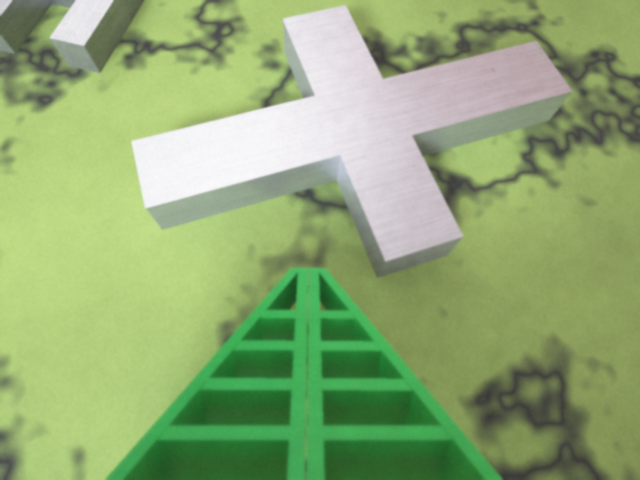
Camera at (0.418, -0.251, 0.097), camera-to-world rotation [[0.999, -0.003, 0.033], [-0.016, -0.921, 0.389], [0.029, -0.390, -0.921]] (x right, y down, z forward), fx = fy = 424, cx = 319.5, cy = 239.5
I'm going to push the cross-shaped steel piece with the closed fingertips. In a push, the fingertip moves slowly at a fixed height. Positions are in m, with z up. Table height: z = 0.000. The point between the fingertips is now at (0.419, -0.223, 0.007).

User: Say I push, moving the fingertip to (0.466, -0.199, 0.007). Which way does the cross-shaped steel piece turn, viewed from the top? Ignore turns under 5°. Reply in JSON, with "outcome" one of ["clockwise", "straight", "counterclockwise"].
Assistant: {"outcome": "counterclockwise"}

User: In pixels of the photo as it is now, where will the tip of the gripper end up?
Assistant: (501, 185)

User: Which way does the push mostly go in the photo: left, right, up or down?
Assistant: right

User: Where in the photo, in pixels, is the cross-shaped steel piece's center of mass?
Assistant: (359, 130)

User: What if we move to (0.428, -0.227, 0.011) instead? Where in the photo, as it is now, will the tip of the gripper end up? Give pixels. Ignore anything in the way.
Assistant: (354, 294)

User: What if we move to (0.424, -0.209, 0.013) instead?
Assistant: (330, 210)
